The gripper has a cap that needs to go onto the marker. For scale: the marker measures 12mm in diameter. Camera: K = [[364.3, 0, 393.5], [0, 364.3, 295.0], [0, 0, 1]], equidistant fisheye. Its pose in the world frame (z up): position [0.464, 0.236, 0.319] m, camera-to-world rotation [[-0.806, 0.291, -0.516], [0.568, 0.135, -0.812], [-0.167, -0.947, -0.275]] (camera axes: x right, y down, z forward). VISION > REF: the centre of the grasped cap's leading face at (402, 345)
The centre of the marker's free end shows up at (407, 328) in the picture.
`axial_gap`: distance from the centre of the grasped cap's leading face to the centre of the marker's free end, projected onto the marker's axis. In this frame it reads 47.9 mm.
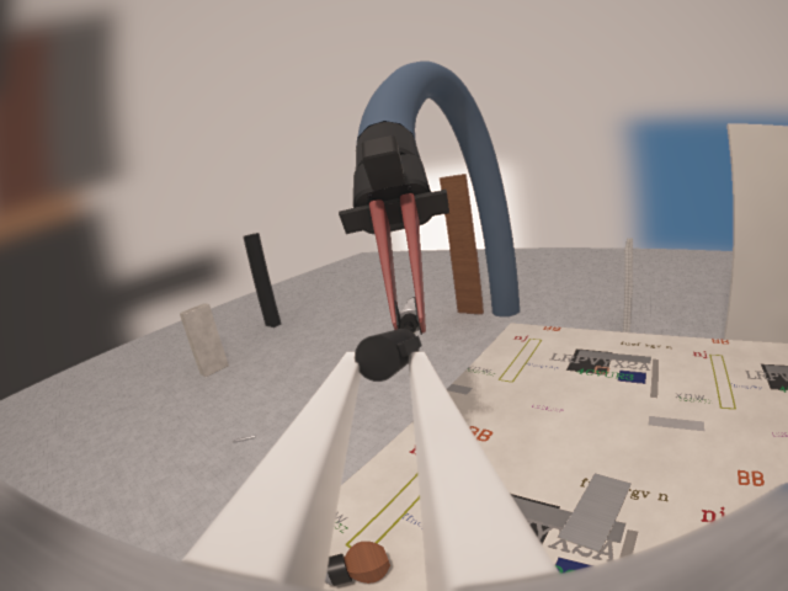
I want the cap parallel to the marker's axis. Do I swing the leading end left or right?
Left
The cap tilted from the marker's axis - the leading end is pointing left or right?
Right
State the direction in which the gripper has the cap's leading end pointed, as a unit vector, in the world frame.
[-0.67, -0.66, -0.34]
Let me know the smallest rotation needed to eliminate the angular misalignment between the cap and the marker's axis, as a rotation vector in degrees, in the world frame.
[-7, 4, 6]
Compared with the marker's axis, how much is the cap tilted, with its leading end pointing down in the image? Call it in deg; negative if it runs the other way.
7
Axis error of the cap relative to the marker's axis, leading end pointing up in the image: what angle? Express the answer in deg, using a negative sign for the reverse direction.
-7
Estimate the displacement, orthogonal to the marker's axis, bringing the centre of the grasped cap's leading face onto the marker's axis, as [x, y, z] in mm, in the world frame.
[0.4, -0.3, -0.1]
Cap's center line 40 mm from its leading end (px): (380, 356)
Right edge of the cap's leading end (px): (419, 346)
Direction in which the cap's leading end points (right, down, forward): [0.22, 0.04, 0.97]
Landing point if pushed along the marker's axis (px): (408, 328)
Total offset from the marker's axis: 0.0005 m
